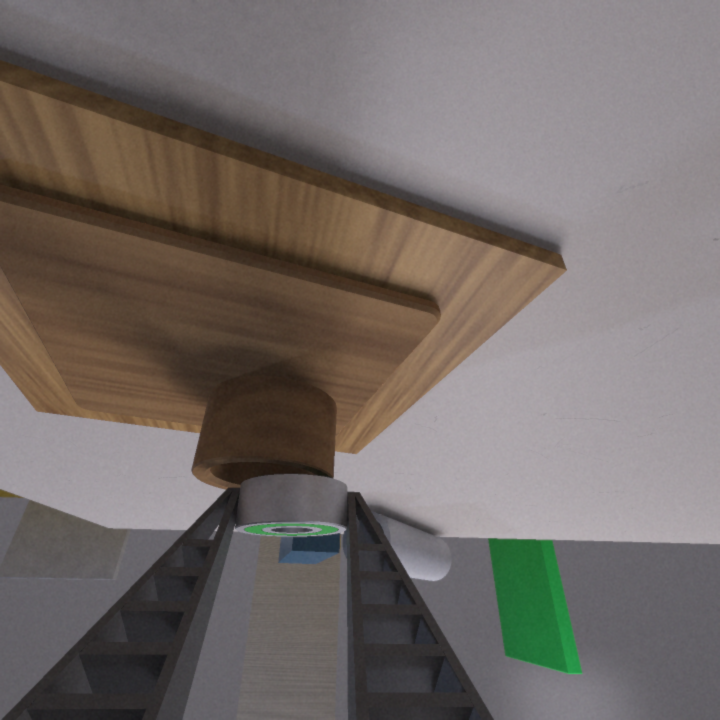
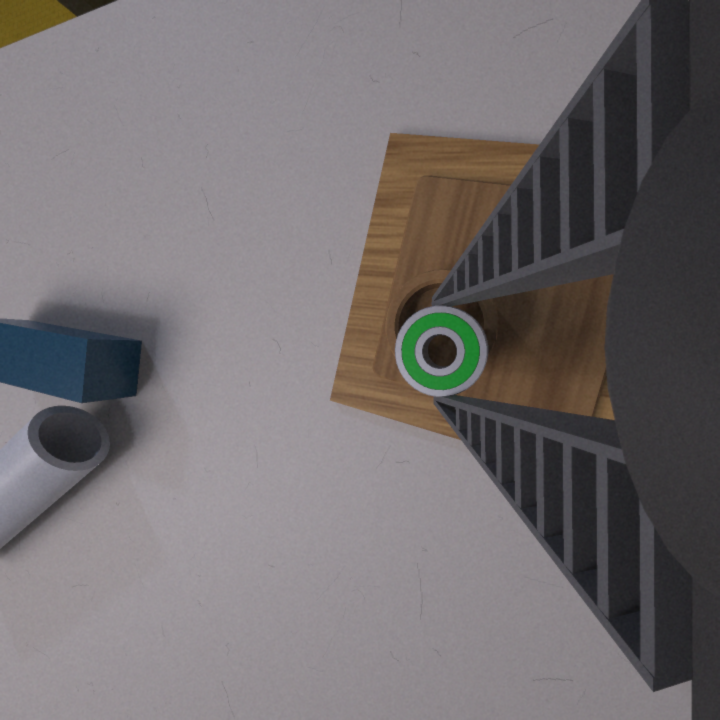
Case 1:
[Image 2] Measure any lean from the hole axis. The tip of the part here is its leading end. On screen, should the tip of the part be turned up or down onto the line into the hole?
down
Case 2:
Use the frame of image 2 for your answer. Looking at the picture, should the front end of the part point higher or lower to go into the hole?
lower
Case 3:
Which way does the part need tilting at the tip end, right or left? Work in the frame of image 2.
Left
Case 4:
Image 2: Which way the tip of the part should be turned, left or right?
It should be turned to the left.
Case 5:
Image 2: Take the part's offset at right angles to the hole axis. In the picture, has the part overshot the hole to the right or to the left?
It has overshot to the right.
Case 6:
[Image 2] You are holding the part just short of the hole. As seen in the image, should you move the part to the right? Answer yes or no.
No
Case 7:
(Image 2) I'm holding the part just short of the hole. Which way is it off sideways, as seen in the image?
Right.
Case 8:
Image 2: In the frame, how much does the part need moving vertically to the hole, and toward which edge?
8 mm, toward the top edge
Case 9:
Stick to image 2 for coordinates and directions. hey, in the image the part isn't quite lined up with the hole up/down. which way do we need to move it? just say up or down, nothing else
up
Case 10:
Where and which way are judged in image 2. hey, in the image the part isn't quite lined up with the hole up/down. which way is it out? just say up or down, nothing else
down
